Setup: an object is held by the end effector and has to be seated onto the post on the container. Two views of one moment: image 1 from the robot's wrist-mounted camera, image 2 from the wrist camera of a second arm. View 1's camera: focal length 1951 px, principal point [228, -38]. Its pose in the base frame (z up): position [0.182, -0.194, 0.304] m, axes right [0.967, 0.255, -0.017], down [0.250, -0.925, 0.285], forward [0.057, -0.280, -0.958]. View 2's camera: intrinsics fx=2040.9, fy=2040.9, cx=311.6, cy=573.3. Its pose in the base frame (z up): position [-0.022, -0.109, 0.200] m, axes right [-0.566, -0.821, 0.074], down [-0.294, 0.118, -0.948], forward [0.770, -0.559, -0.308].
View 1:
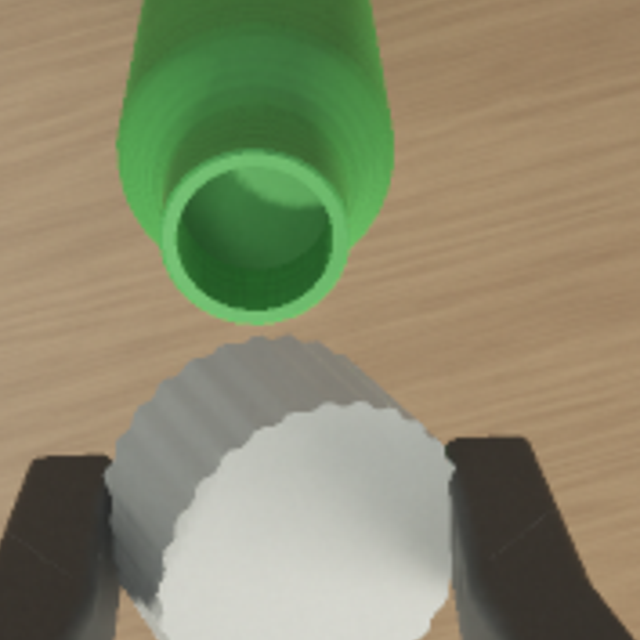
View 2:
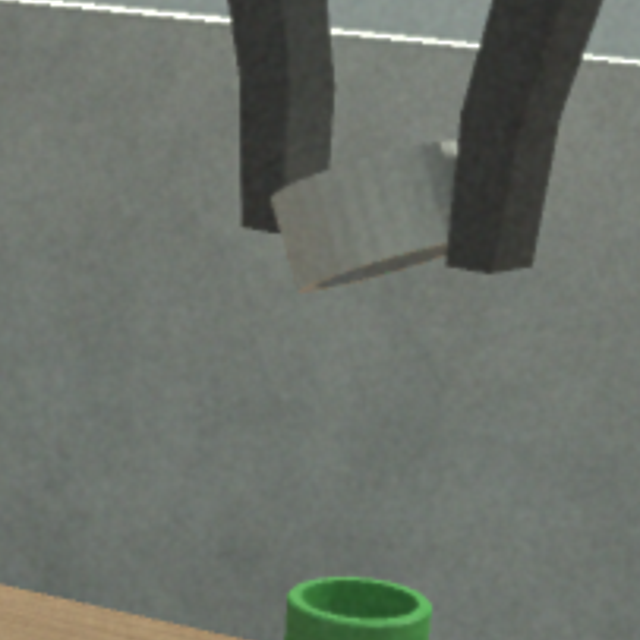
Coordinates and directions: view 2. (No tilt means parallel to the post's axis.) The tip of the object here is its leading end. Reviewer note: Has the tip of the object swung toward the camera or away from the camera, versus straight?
The tip has swung 14° toward the camera.
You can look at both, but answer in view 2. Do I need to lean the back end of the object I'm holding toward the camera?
Yes.
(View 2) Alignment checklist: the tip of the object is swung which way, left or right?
right
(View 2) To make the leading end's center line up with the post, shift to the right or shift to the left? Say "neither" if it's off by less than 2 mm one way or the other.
neither
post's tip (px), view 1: [254, 239]
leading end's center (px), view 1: [248, 483]
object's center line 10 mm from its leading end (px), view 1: [298, 539]
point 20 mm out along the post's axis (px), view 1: [253, 322]
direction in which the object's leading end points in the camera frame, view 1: [-0.40, -0.23, 0.89]
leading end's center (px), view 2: [392, 265]
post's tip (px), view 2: [359, 599]
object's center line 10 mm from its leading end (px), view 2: [373, 196]
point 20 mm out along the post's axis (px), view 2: [370, 469]
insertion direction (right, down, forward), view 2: [-0.07, 0.95, 0.31]
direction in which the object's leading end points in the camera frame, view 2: [0.27, 0.96, 0.05]
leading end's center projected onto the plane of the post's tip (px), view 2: [363, 599]
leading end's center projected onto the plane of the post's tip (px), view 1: [251, 243]
